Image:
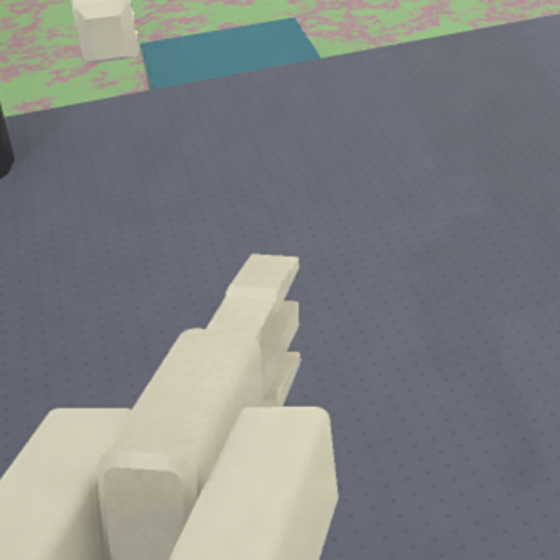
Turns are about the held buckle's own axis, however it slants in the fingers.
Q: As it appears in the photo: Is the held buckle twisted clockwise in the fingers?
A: yes
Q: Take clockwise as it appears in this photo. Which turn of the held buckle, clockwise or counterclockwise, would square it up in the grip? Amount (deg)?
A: 5 degrees counterclockwise
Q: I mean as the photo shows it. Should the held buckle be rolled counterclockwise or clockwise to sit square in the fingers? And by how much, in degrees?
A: 5 degrees counterclockwise
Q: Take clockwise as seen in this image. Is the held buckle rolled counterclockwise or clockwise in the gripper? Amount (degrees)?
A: 5 degrees clockwise
